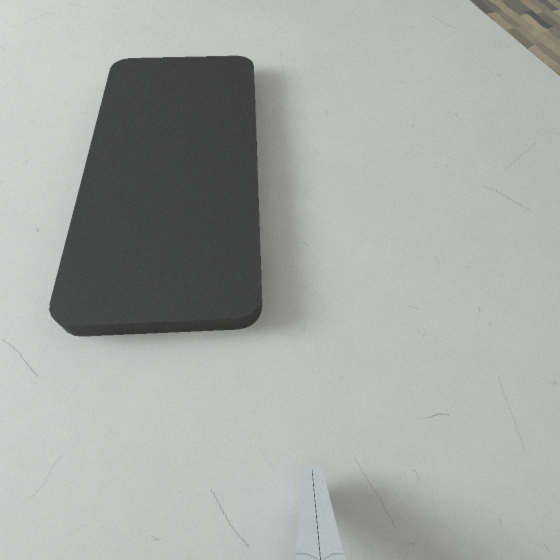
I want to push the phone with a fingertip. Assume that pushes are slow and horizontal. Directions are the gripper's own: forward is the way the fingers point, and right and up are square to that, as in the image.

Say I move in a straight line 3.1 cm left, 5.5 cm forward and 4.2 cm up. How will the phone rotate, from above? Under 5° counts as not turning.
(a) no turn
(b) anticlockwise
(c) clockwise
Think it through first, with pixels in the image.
The push goes from (310, 479) to (220, 275).
In the image, it goes mostly up.
The center of mass is at (174, 168).
The push's line passes through the center of mass.
Pushing up, through the center of mass, slides it with almost no turn.
Answer: a
